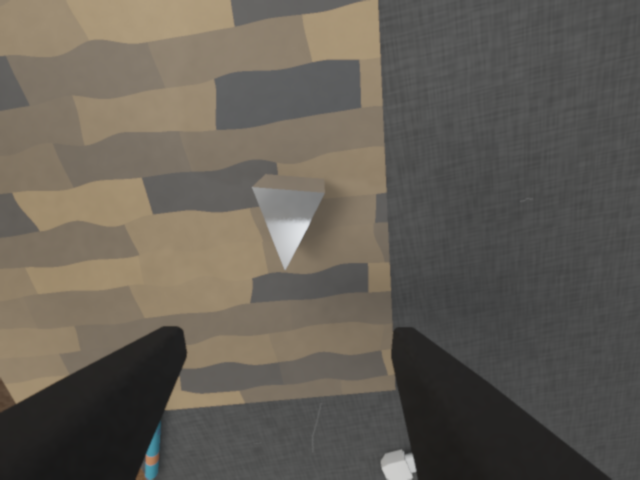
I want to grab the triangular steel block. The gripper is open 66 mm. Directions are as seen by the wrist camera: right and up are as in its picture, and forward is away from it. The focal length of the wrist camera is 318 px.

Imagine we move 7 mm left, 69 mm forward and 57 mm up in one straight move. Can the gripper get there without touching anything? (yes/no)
yes

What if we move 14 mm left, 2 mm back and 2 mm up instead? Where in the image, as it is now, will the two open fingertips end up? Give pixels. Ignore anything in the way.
[137, 338] and [347, 339]

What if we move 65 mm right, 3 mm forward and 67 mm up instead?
[386, 135] and [587, 136]

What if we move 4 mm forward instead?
[190, 338] and [389, 339]

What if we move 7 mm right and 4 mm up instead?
[208, 329] and [414, 330]
